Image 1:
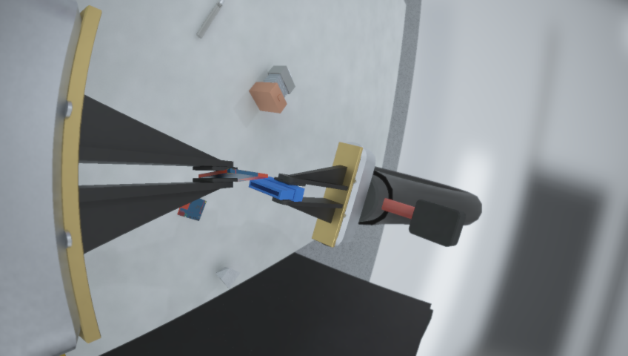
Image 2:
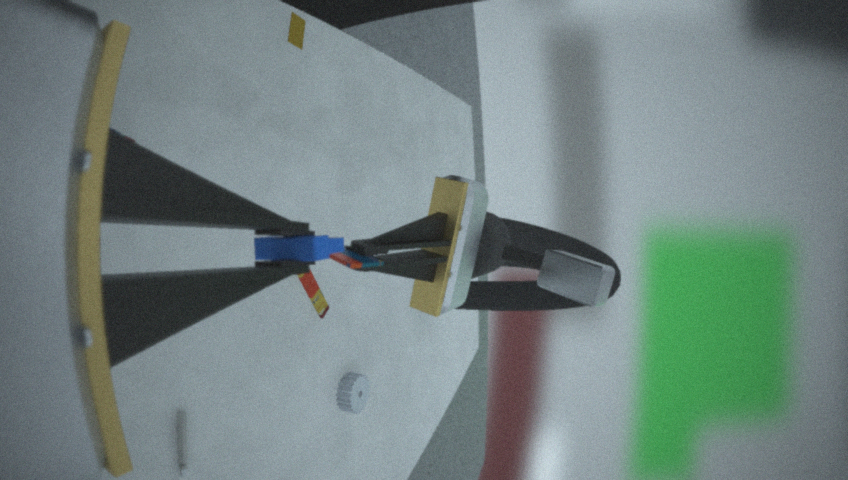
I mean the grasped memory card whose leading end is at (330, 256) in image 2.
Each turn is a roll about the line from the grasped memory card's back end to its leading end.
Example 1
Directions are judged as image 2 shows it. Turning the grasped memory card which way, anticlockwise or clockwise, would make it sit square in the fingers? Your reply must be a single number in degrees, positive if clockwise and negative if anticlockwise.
-7.0

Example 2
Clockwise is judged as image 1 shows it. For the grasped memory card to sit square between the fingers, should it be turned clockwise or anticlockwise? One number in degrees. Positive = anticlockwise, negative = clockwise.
-7.0
